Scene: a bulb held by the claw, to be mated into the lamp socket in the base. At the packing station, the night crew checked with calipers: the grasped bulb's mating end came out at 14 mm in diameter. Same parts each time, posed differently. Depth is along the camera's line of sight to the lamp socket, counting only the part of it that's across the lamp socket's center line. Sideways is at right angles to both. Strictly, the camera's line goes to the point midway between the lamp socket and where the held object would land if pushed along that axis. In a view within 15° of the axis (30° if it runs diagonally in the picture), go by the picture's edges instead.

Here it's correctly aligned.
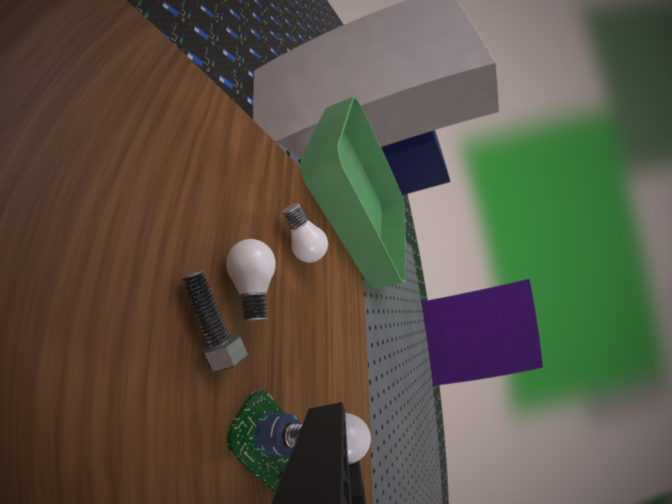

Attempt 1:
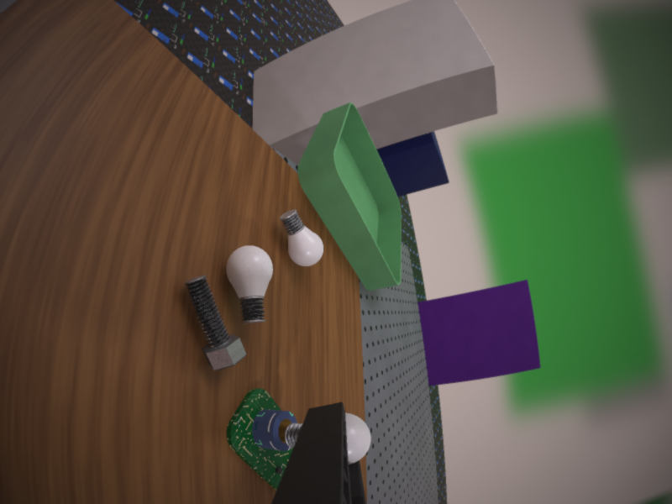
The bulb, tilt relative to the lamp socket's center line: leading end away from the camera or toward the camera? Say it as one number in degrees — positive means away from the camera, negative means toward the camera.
-1
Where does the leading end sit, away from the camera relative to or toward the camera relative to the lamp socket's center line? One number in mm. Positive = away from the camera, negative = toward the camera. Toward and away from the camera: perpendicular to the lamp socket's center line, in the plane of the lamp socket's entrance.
-7.7
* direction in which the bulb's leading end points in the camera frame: [-0.89, 0.20, 0.40]

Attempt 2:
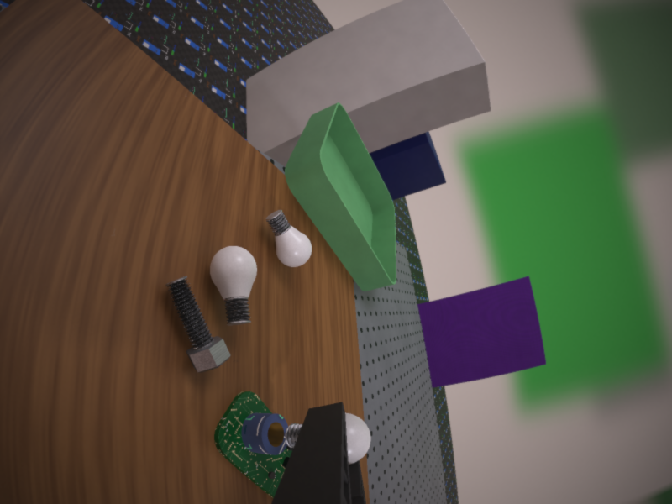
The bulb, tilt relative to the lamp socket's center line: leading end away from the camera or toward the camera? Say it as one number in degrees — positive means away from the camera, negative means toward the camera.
-1
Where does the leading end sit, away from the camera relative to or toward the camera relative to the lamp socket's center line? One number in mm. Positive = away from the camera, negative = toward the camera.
0.1
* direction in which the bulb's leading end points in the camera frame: [-0.88, 0.22, 0.41]

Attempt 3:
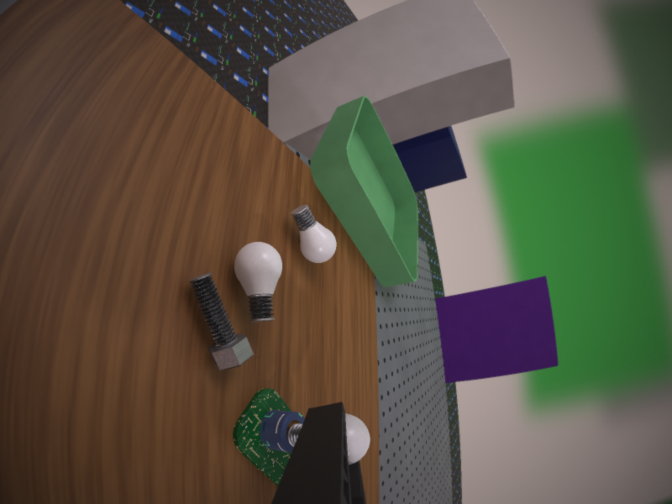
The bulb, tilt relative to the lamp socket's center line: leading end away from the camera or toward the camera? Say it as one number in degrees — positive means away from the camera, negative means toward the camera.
5
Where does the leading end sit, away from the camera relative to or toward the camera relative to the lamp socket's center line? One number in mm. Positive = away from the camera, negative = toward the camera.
-2.2
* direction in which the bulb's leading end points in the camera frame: [-0.81, 0.27, 0.52]

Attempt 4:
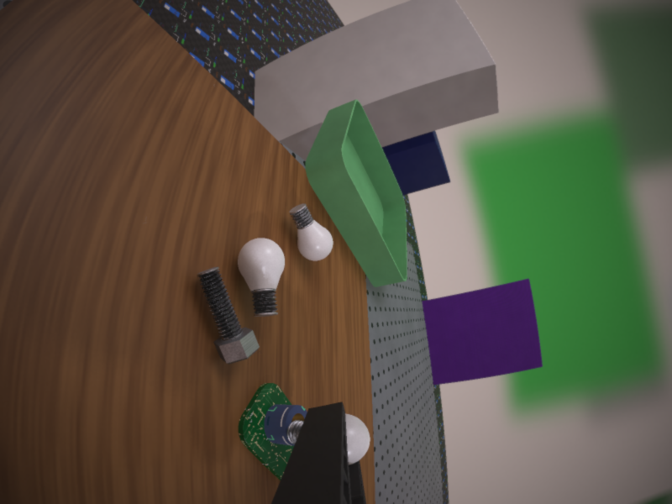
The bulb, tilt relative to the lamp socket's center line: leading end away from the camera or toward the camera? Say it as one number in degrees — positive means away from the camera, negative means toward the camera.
6
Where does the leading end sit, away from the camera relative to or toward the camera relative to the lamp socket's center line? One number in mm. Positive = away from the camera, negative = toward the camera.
-5.7
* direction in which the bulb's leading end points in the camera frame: [-0.83, 0.20, 0.52]

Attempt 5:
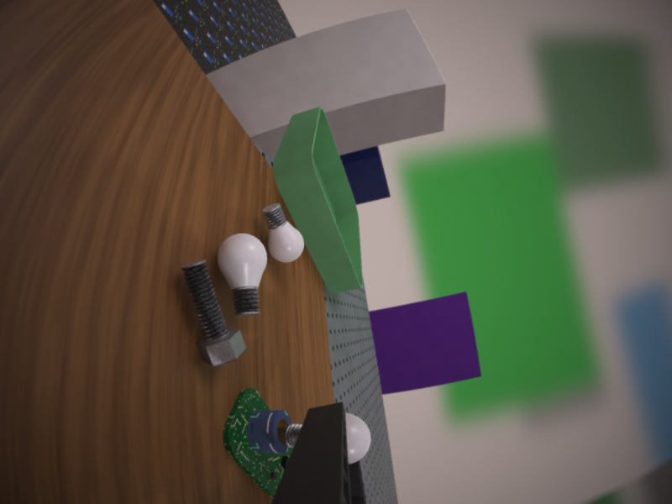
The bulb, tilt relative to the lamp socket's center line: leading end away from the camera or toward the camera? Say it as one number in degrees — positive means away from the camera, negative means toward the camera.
11
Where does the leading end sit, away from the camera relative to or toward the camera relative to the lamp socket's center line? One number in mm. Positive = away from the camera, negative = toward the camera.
3.1
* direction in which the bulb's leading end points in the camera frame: [-0.88, 0.22, 0.41]

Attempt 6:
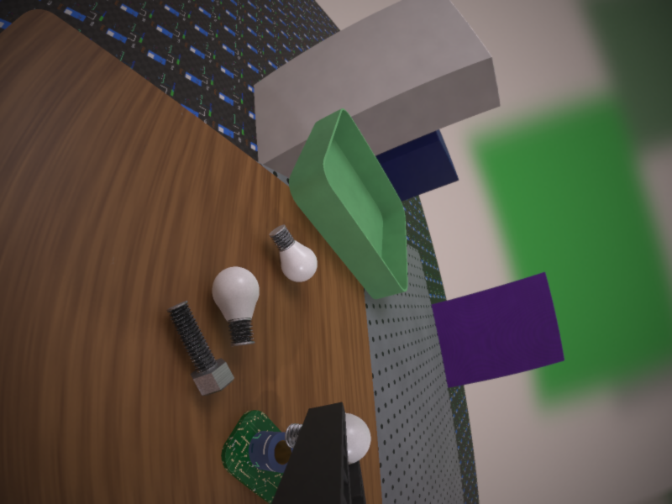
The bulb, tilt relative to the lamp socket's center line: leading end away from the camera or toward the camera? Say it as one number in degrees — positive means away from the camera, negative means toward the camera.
-5
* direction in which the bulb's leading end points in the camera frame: [-0.88, 0.22, 0.41]
